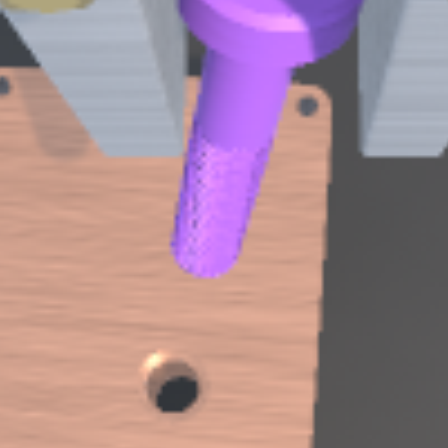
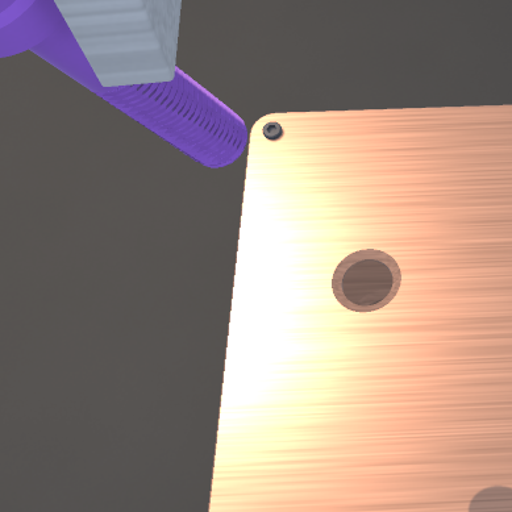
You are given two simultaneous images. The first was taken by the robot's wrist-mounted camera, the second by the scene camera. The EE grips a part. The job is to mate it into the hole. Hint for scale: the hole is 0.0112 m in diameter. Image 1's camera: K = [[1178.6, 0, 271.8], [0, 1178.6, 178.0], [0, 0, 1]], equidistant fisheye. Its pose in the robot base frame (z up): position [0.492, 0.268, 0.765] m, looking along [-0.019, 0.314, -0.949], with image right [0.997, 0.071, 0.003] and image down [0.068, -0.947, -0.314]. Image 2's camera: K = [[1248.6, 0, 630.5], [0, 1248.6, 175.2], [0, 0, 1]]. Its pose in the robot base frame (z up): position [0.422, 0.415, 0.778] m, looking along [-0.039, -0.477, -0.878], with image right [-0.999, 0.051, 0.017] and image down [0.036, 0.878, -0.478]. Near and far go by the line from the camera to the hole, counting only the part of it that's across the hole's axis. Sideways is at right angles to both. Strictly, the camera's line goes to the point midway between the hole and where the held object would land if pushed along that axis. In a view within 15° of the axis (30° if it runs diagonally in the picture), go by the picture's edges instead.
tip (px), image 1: (205, 247)
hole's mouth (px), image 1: (172, 385)
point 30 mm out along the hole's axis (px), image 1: (159, 361)
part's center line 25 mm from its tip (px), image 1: (226, 159)
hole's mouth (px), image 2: (366, 280)
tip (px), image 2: (219, 139)
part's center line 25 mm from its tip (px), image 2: (144, 85)
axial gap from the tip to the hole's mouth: 78 mm
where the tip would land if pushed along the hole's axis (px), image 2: (317, 321)
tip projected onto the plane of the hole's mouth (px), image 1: (224, 345)
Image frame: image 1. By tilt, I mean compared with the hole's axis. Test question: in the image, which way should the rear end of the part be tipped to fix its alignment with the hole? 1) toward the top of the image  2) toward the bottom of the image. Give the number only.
2
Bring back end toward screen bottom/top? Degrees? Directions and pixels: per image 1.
Toward screen bottom, 11°
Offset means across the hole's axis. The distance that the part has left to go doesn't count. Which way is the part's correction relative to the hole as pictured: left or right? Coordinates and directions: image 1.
Left
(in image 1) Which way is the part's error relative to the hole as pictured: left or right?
Right
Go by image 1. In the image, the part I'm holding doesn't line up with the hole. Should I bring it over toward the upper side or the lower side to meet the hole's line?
lower
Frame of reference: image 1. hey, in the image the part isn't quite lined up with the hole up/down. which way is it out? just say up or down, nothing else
up
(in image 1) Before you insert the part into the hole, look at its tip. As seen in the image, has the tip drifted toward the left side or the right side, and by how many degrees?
The left side, 9 degrees
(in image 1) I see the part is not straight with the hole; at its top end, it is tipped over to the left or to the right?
It is tipped to the right.
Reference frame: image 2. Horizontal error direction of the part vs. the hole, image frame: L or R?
L
